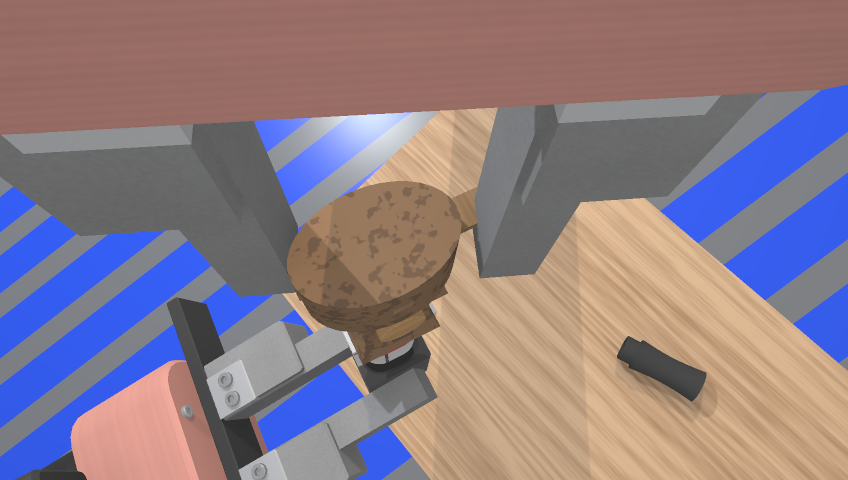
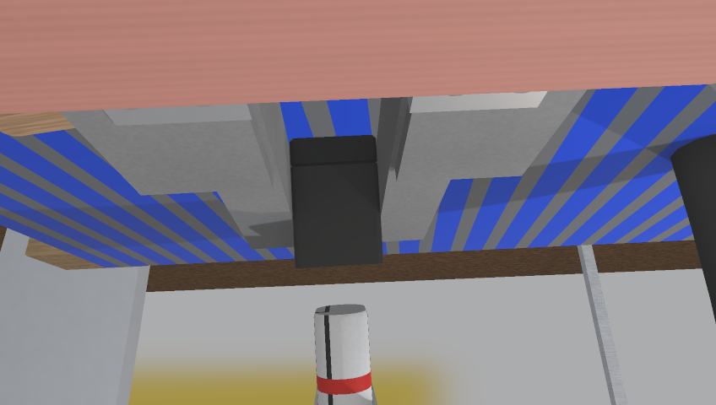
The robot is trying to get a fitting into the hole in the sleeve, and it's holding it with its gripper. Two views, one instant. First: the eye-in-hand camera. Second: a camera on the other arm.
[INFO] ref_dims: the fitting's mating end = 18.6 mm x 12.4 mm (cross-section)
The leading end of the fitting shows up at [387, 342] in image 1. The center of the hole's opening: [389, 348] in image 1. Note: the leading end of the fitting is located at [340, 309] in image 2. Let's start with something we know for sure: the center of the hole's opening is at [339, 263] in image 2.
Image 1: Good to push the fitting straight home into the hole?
Yes. It's lined up and straight, so push it straight in.

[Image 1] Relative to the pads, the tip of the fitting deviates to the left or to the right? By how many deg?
0.0°

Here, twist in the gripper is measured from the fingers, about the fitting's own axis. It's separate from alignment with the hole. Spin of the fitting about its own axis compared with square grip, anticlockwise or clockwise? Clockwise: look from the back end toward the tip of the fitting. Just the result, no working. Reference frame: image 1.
anticlockwise
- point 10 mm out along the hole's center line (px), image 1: [388, 341]
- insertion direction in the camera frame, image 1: [-0.04, 0.41, 0.91]
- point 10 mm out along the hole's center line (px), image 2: [341, 305]
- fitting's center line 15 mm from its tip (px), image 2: [343, 374]
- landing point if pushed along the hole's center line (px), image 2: [338, 263]
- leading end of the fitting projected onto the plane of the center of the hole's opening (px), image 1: [388, 349]
